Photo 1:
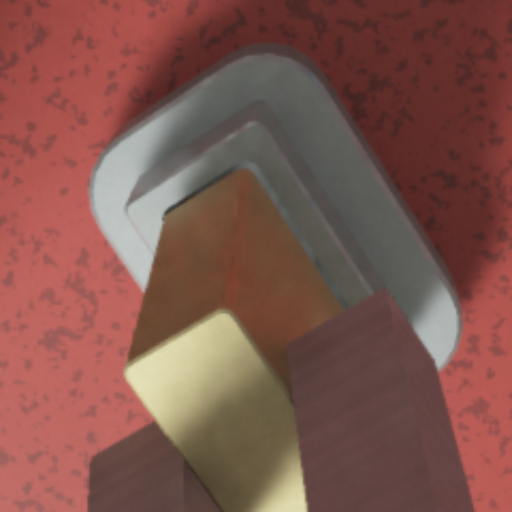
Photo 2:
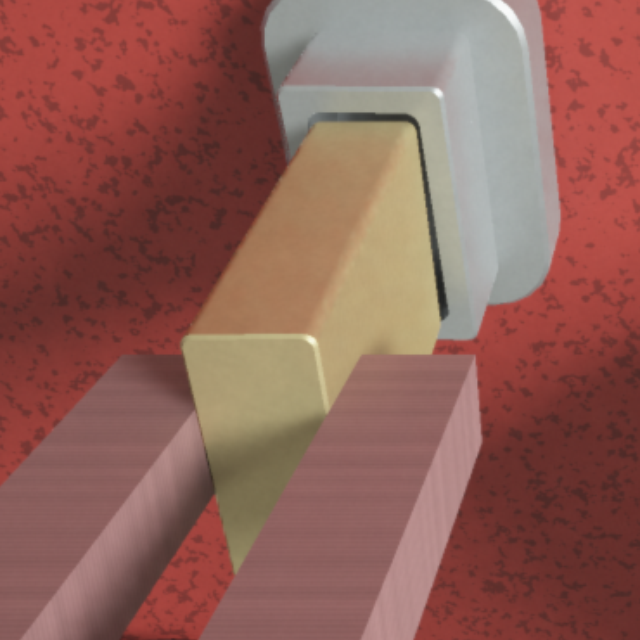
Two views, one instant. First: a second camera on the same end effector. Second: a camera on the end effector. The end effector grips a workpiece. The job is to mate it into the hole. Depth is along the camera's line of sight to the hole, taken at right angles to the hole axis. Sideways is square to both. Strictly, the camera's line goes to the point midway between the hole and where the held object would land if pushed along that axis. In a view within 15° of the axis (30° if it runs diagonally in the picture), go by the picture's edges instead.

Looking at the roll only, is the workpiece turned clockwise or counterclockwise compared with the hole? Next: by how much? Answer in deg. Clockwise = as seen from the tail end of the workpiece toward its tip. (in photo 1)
0°

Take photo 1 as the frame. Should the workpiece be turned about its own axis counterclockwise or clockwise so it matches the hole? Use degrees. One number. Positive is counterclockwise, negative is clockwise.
0

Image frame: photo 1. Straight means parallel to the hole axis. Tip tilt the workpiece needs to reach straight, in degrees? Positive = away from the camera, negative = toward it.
+5°

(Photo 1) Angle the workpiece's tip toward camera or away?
away

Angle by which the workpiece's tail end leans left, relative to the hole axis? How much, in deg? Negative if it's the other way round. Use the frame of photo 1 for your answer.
-1

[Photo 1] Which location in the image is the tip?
[270, 290]

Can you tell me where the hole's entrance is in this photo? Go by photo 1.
[272, 289]

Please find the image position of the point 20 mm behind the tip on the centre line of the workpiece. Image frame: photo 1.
[264, 360]

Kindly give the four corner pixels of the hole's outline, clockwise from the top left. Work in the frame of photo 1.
[156, 215], [250, 155], [386, 362], [293, 417]

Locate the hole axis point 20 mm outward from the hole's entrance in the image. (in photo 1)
[266, 344]

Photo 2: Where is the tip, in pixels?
[378, 230]

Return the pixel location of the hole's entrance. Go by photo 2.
[381, 221]

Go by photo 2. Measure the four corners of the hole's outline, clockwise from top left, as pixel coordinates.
[305, 112], [417, 113], [450, 321], [347, 320]

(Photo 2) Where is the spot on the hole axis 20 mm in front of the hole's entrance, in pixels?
[331, 328]

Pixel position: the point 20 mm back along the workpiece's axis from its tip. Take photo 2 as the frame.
[335, 327]

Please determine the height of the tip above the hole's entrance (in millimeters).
1

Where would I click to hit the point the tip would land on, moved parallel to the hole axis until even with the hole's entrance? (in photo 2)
[381, 224]

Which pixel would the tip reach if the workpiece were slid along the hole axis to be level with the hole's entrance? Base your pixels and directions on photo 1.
[270, 287]
